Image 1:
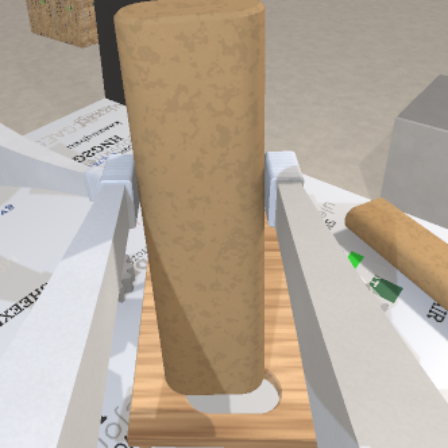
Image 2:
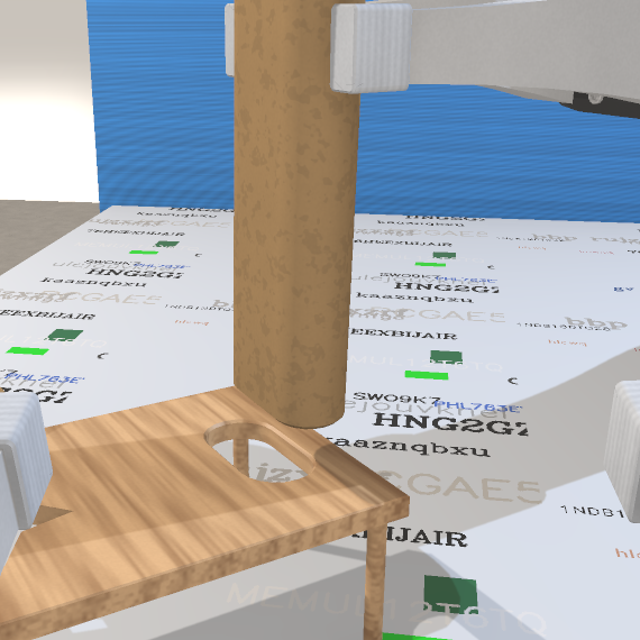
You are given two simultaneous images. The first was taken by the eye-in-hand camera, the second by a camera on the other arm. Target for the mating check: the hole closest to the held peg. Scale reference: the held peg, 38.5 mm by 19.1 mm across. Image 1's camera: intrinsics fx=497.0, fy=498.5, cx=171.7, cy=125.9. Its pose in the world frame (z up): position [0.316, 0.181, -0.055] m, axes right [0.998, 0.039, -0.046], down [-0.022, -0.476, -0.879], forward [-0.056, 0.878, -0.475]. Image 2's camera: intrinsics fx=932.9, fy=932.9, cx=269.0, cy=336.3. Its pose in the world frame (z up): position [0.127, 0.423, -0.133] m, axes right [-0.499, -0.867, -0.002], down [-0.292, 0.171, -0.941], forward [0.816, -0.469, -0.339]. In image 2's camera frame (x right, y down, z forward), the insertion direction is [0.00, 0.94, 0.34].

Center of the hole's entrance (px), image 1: (232, 388)
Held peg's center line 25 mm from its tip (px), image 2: (289, 310)
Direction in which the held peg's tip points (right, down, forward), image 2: [-0.02, 0.93, 0.37]
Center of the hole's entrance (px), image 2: (258, 448)
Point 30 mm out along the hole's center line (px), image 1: (232, 339)
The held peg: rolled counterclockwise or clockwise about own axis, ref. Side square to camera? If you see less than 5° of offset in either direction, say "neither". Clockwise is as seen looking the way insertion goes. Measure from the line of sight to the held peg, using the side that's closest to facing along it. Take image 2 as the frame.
Counterclockwise
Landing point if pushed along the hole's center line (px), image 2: (286, 455)
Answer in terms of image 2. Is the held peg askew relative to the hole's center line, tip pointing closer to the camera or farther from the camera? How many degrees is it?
2° farther
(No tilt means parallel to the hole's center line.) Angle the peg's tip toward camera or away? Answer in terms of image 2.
toward
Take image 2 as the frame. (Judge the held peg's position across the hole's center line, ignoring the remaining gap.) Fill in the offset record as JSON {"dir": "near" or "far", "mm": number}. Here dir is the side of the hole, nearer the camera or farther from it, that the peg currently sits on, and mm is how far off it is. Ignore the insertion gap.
{"dir": "near", "mm": 4.1}
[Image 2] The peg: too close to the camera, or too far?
Too close
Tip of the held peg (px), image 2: (287, 399)
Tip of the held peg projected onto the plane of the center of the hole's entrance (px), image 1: (214, 399)
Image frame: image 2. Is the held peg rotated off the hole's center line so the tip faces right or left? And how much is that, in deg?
1° left
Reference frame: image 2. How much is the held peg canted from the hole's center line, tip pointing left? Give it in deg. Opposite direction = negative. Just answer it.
1
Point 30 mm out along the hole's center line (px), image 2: (257, 345)
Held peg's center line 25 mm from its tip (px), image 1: (211, 329)
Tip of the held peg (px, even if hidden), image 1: (214, 373)
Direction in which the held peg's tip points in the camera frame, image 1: [0.09, 0.88, 0.47]
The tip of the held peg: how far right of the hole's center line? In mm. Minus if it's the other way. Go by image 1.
-7.1
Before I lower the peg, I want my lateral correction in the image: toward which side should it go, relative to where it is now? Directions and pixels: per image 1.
The right.
